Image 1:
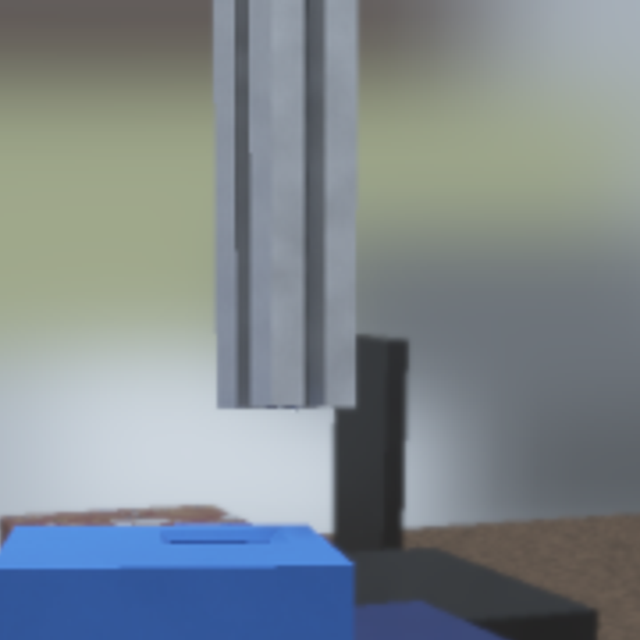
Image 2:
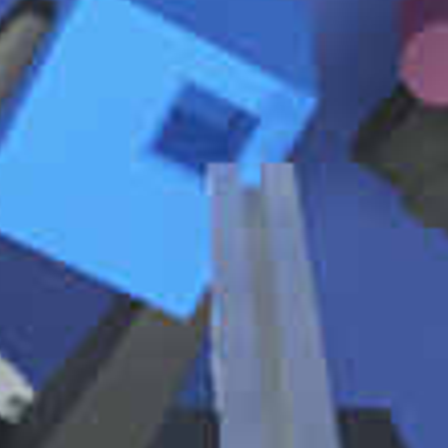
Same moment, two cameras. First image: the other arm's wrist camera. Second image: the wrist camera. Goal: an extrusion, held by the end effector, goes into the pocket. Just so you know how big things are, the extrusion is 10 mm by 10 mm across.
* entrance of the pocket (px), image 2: [205, 138]

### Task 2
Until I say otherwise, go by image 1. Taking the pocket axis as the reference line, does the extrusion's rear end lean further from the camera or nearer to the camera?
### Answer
further
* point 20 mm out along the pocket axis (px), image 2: [202, 204]
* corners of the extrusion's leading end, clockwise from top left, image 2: [208, 163], [292, 162], [292, 239], [209, 241]
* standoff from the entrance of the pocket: 12.8 mm
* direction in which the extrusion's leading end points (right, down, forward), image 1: [0.01, 0.99, 0.14]

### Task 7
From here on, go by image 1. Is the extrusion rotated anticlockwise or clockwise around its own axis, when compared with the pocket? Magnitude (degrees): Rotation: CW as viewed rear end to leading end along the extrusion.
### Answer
anticlockwise, 29 deg

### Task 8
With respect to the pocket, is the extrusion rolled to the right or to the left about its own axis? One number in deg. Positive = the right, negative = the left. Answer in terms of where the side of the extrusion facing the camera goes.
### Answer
29
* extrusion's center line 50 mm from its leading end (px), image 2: [269, 395]
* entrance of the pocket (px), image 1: [222, 536]

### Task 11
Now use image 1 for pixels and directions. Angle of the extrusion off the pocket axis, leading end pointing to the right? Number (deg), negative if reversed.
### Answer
0
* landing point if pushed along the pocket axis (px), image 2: [249, 160]
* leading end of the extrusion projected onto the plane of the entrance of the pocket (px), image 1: [284, 535]
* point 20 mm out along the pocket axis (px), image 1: [222, 334]
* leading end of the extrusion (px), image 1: [285, 407]
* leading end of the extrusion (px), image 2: [250, 202]

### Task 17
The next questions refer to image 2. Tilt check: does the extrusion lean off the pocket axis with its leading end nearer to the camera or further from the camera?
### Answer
further

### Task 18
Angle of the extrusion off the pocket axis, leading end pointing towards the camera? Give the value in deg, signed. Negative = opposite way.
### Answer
-3
